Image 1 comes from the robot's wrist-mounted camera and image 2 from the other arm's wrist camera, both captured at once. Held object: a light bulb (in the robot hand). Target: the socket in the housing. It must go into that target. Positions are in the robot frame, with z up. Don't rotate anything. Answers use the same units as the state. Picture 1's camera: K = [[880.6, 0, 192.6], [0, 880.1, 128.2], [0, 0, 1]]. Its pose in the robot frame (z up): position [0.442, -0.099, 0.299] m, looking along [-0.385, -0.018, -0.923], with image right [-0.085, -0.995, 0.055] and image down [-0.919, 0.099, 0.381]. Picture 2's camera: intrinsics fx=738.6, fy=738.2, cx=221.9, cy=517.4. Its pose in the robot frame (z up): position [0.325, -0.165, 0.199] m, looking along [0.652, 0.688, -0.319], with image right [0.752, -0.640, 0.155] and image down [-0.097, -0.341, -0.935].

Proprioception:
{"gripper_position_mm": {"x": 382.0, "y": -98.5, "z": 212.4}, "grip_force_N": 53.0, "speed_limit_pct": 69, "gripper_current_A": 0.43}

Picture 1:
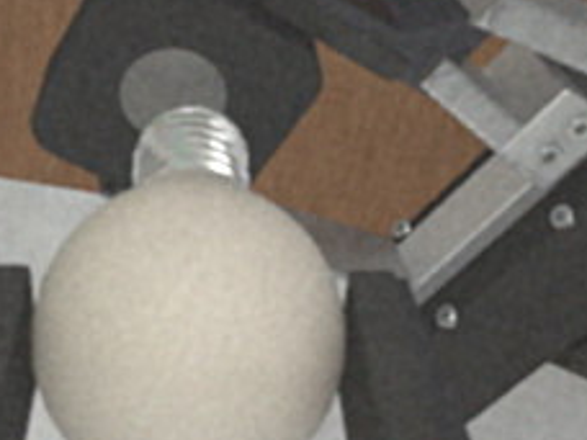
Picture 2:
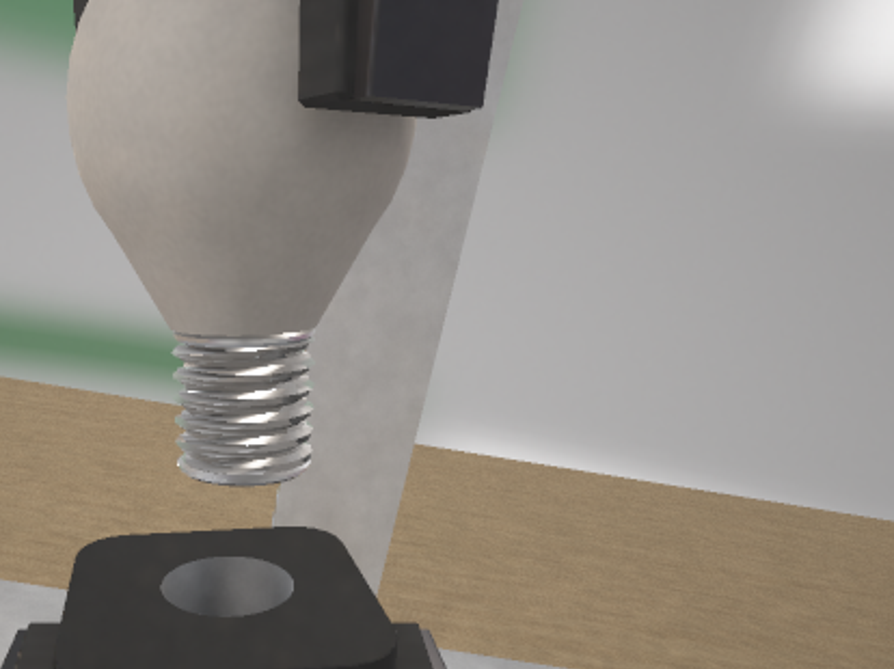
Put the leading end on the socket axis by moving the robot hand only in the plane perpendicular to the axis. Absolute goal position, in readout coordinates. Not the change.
{"x": 381.7, "y": -95.2, "z": 212.1}

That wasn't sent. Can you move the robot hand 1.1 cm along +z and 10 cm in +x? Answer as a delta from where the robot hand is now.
{"x": 100.0, "y": 0.0, "z": 11.0}

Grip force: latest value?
53.0 N
